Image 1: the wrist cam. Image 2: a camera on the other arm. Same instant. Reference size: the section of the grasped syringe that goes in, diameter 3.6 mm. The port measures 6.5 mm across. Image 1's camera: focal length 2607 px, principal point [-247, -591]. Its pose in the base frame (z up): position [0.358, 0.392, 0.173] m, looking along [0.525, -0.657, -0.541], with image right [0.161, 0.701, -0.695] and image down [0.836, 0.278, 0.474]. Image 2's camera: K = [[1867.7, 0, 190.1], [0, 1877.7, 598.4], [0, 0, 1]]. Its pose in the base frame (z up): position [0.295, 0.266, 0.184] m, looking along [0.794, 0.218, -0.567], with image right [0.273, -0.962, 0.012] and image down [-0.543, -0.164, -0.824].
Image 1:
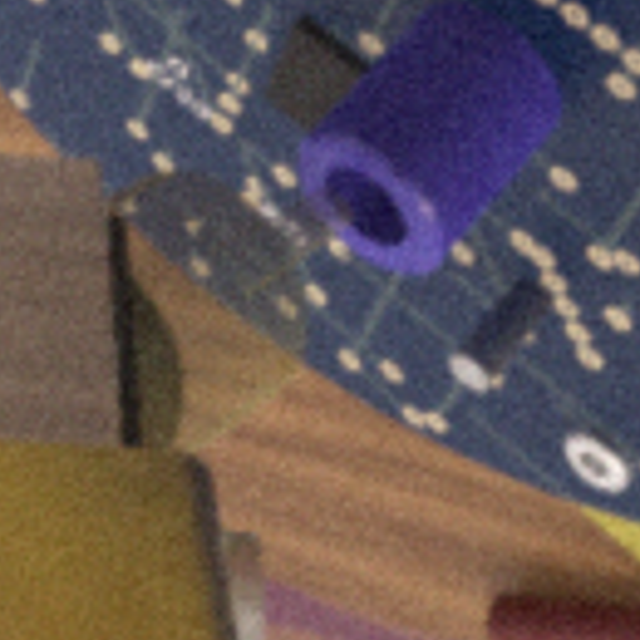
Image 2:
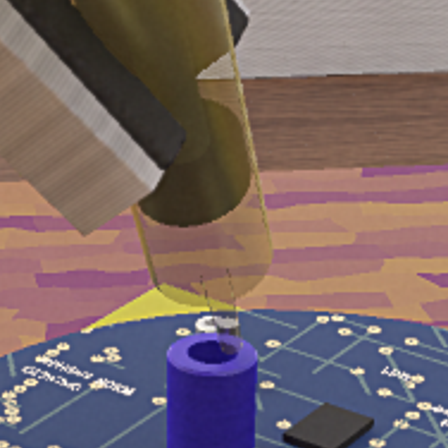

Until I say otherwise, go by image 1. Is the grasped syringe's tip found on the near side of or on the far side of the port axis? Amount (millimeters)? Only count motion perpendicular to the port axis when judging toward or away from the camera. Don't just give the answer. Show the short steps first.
Image 1: tip at [332, 209], port at [365, 207]
Image 2: tip at [231, 345], port at [212, 352]
Let g be the gap along the axis, d the offset away from image 1's camera, and s the offset to the right in image 1
s ≈ -1.5 mm
In image 1 it looks 1.7 mm out along the axis: 0.85 g + 0.52 d = 1.7
In image 2 it looks 2.4 mm across the axis (right is positive): 0.66 d - 0.75 s = 2.4
Solving: g = 0.8 mm, d = 1.9 mm
Answer: far side, 1.9 mm
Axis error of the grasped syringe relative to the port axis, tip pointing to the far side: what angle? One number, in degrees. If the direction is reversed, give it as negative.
+26
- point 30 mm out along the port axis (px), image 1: [86, 521]
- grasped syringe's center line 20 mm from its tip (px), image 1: [176, 304]
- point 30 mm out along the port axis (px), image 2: [217, 122]
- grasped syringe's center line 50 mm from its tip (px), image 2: [160, 49]
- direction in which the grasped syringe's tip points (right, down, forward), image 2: [0.17, 0.50, 0.85]
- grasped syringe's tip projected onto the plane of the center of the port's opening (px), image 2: [231, 350]
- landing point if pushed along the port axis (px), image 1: [338, 202]
